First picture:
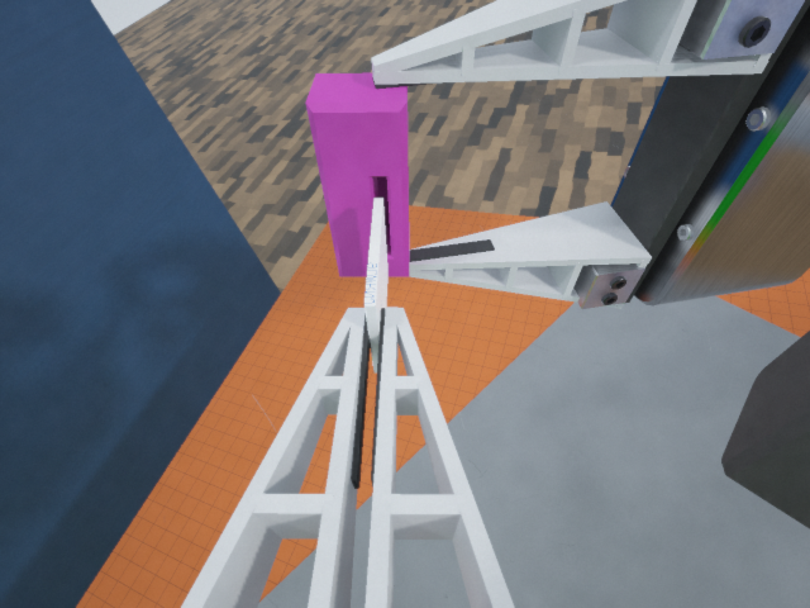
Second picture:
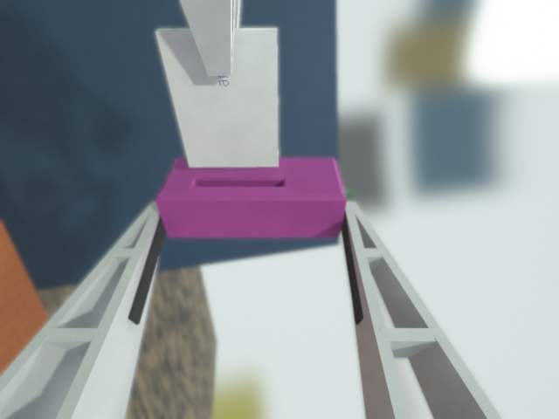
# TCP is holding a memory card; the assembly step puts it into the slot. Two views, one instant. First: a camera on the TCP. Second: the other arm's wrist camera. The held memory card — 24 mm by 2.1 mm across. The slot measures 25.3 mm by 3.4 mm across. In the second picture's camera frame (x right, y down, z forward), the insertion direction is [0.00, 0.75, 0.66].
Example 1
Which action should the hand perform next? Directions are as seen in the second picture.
Shift the memory card 1 mm right. Then slide it straight in.

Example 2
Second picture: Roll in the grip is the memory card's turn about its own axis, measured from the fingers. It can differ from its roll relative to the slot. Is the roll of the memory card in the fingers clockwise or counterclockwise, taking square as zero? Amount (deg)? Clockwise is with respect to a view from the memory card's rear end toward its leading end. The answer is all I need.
0°

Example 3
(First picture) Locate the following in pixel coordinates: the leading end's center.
(381, 237)

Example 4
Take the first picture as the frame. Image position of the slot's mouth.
(382, 221)

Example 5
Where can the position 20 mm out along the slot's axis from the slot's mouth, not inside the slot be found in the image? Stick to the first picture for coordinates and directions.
(378, 277)

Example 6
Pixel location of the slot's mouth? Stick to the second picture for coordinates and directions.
(238, 181)

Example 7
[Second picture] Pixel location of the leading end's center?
(234, 165)

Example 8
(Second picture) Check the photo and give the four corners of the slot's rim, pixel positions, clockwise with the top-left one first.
(195, 178), (283, 178), (283, 185), (192, 185)

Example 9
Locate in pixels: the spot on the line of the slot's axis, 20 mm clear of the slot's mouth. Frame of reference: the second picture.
(230, 113)

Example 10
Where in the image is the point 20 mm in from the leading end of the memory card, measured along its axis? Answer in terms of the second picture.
(224, 90)

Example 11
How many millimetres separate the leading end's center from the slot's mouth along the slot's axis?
6 mm

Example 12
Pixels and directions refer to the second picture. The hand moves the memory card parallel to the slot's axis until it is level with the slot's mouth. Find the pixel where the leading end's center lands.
(236, 181)

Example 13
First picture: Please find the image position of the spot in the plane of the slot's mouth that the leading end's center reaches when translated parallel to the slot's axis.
(382, 223)
